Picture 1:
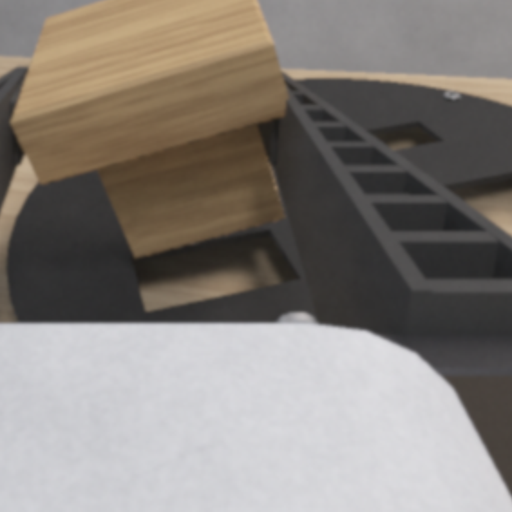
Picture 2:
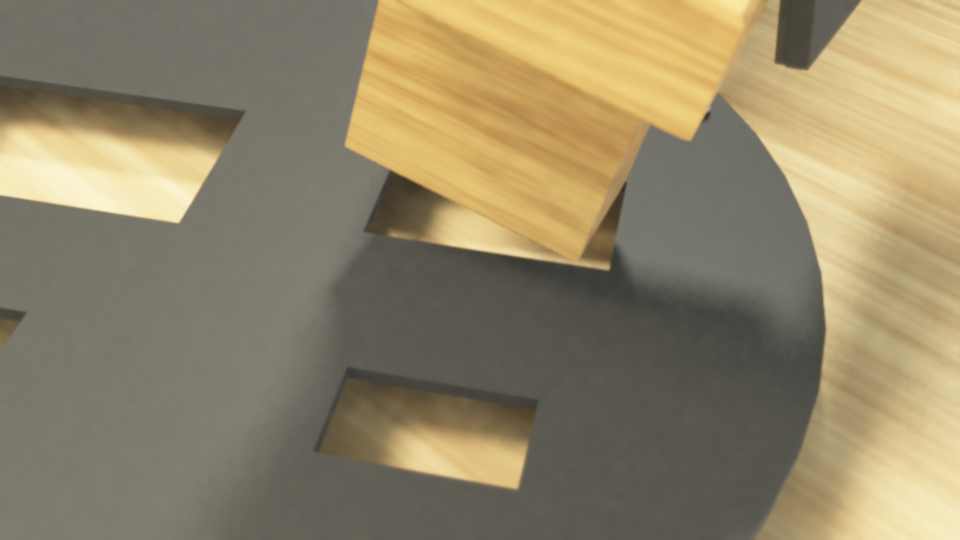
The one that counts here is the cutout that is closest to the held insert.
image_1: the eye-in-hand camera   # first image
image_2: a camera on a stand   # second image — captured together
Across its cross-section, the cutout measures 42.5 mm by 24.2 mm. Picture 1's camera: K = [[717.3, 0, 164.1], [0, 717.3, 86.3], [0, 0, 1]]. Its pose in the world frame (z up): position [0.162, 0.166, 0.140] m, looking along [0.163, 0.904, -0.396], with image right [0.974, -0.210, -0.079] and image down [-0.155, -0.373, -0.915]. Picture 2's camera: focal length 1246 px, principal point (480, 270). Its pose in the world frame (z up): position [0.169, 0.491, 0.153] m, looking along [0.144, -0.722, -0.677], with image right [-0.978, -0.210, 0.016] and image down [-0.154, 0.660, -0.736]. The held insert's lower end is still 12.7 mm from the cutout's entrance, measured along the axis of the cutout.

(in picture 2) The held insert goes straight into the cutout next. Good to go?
No. Swing the held insert's upper end 14 deg left, pivoting on its lower end. Twist it 12 deg counterclockwise, as seen from its upper end. Shift the held insert 2 mm right and 7 mm farther from the camera. Then slide it straight in.
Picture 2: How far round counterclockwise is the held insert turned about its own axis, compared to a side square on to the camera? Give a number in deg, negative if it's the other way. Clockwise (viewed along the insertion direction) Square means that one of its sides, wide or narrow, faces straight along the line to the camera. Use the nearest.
-12
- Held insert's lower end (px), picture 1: (207, 214)
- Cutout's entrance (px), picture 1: (212, 267)
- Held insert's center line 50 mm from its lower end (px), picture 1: (151, 61)
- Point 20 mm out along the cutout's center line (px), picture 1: (208, 206)
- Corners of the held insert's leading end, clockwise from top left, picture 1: (141, 210), (269, 175), (280, 219), (140, 256)
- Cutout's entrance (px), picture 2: (498, 206)
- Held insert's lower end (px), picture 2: (485, 171)
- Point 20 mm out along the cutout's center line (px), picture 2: (501, 112)
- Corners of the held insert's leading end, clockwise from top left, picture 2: (409, 91), (611, 191), (569, 260), (353, 151)
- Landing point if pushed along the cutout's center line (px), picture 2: (484, 230)
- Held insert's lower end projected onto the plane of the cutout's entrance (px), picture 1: (209, 252)
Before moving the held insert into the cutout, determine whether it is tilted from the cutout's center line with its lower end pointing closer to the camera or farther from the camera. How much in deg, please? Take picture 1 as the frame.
Farther, 4 deg
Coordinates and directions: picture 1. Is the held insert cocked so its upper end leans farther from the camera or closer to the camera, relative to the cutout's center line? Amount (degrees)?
Closer, 4 deg
